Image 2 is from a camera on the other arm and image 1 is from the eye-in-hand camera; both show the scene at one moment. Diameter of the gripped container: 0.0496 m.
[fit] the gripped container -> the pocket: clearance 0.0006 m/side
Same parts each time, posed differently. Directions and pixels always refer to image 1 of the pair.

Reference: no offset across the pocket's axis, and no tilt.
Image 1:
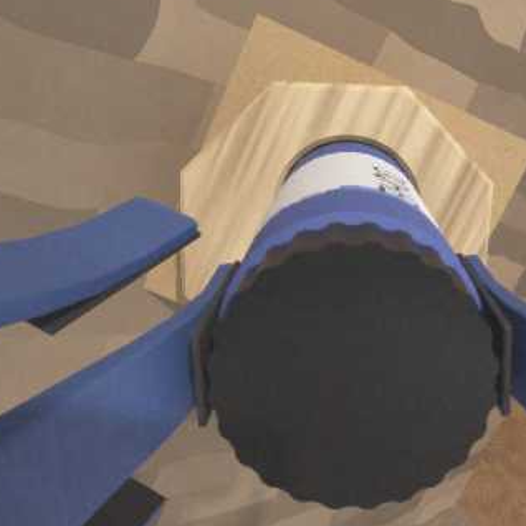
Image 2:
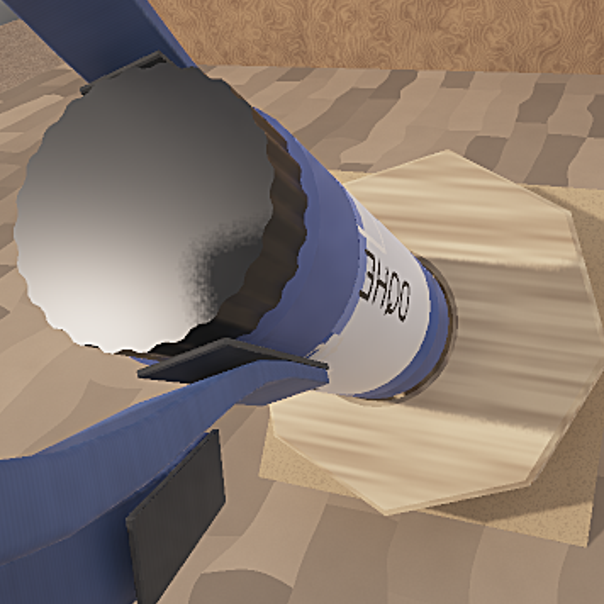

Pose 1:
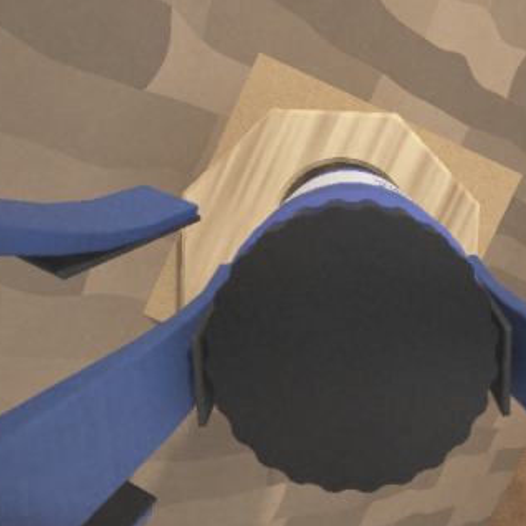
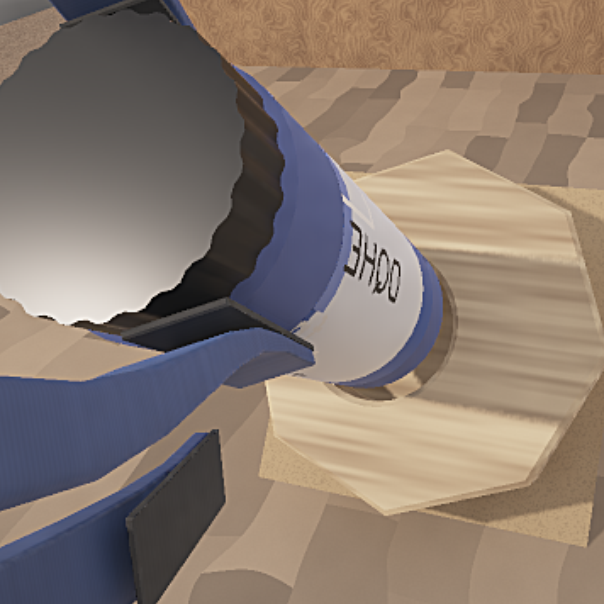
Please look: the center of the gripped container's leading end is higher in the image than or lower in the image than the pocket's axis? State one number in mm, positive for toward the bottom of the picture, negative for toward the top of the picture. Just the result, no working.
1
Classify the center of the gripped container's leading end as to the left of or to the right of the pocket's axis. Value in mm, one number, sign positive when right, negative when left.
3
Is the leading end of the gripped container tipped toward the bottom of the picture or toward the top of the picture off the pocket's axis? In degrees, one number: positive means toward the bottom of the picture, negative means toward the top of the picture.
0

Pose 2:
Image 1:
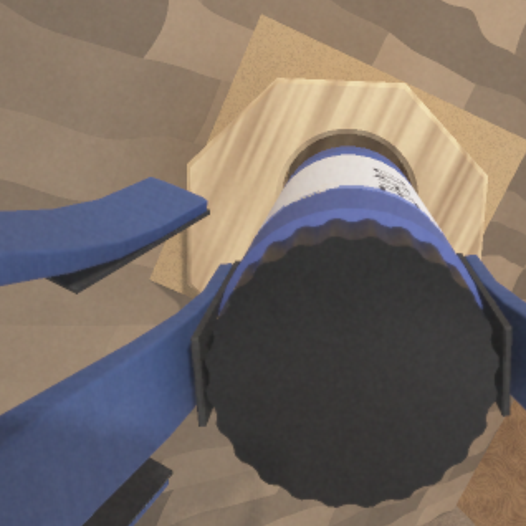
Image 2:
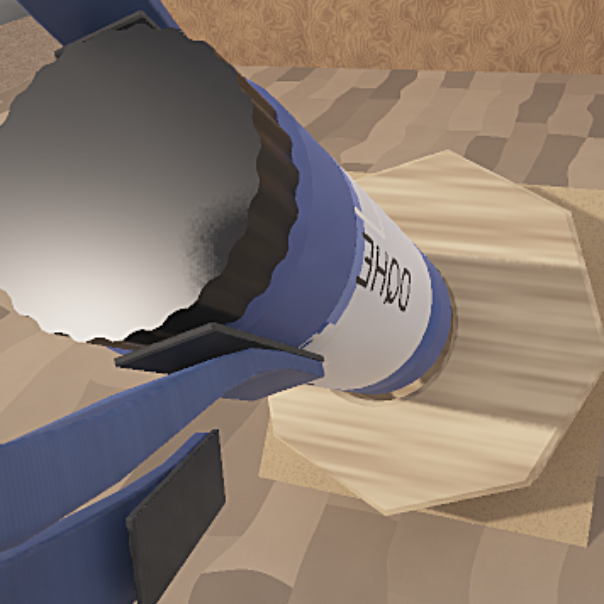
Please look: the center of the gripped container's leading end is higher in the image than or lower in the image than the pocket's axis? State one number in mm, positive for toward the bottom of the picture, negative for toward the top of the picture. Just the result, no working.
3
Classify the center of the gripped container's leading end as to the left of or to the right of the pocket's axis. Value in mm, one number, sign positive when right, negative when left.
0
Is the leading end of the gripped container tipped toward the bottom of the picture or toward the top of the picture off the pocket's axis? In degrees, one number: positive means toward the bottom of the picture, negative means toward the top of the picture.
0

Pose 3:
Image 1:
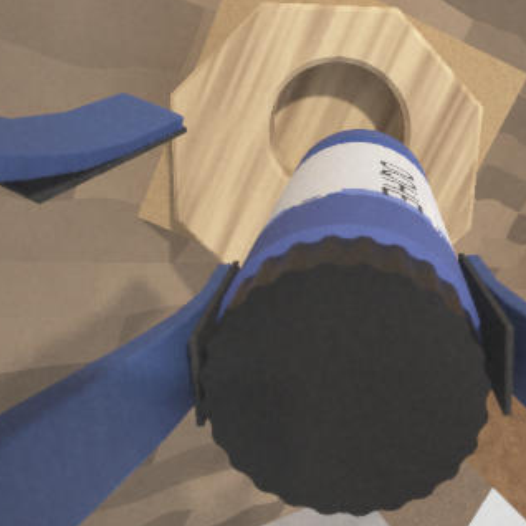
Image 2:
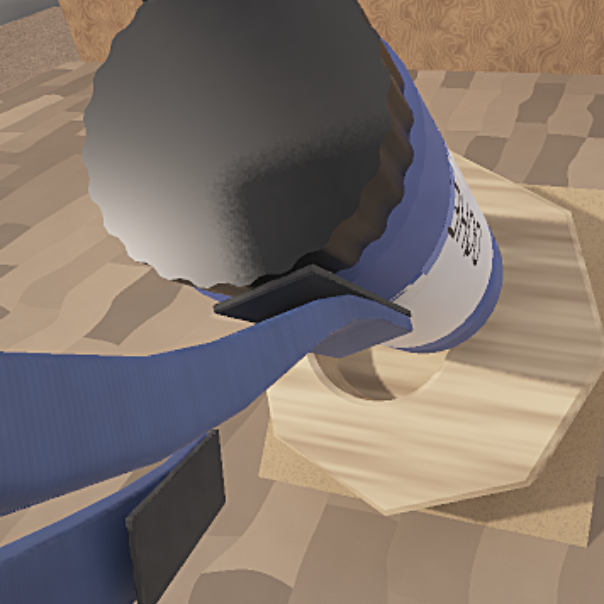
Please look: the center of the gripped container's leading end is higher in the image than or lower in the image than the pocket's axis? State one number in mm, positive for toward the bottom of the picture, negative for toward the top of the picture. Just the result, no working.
22
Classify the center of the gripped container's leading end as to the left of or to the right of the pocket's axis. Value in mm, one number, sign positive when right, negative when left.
8
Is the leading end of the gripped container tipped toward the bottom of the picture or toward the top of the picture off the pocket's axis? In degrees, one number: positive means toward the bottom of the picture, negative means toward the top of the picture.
0

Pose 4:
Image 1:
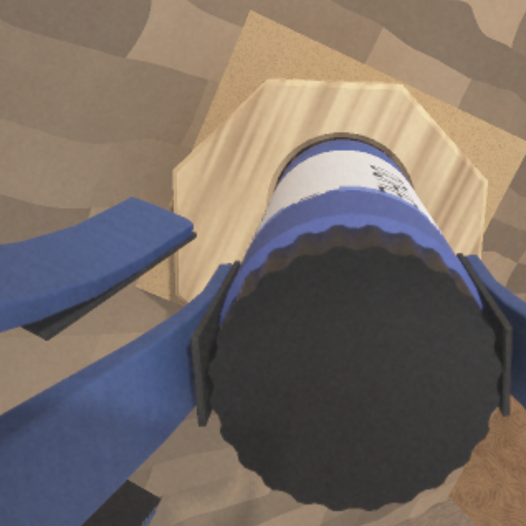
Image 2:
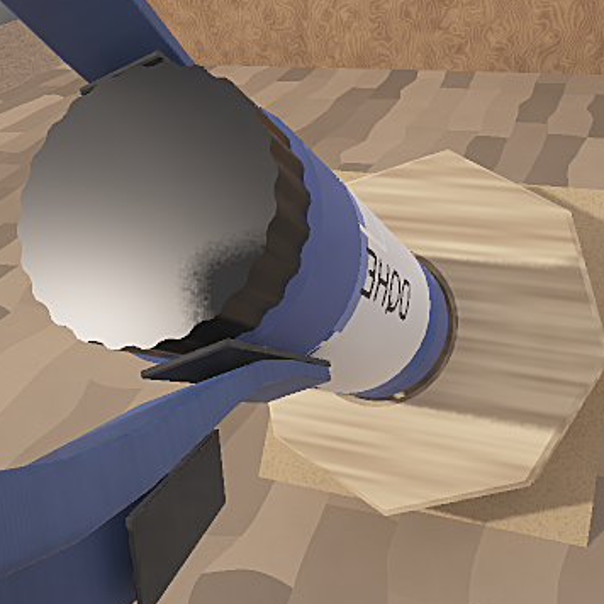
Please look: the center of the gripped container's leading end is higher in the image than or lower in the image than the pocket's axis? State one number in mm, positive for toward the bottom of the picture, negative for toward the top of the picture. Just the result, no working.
0
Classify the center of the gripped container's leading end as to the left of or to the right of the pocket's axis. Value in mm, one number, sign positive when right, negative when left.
0
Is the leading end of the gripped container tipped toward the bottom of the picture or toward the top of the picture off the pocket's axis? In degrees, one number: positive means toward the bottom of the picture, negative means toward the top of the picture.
0

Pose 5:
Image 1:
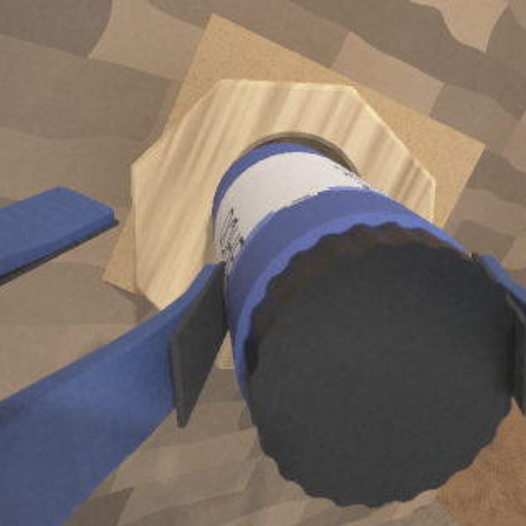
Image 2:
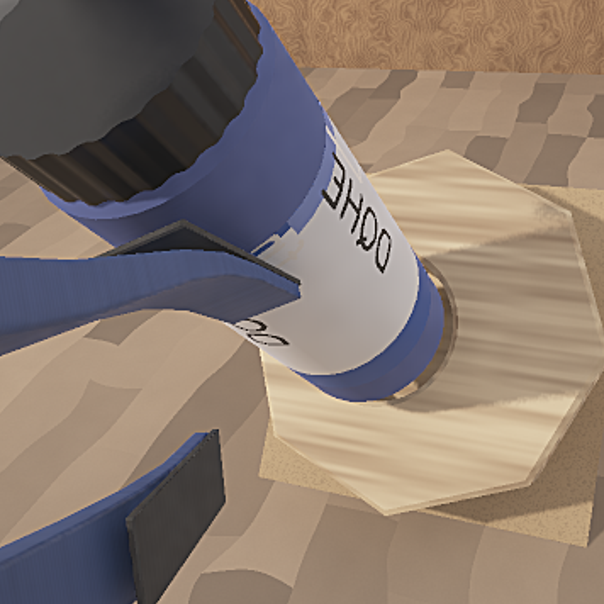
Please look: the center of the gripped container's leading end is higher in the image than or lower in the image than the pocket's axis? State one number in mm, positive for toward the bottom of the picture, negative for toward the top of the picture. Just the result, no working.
0
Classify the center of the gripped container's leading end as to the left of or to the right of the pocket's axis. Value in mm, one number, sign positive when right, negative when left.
-3
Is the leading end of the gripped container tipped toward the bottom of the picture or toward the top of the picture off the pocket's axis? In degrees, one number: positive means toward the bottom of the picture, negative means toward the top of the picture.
0
